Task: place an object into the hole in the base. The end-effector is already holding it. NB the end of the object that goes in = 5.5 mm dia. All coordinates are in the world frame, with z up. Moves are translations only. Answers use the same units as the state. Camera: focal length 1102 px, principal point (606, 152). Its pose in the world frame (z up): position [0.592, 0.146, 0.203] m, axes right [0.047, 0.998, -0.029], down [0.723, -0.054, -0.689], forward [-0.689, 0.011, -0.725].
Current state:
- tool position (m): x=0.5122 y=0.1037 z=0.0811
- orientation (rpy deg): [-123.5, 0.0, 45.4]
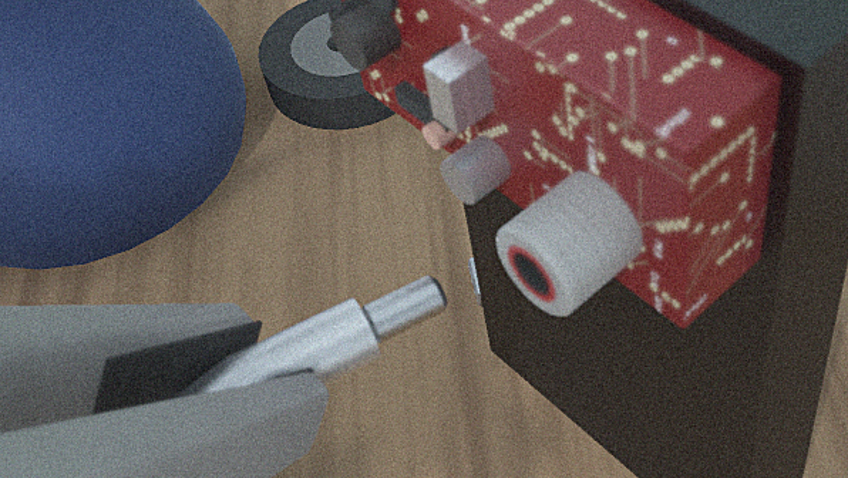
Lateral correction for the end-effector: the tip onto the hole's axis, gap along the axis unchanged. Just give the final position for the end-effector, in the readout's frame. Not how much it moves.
x=0.5260 y=0.1167 z=0.1007
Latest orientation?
[-123.5, 0.0, 45.4]
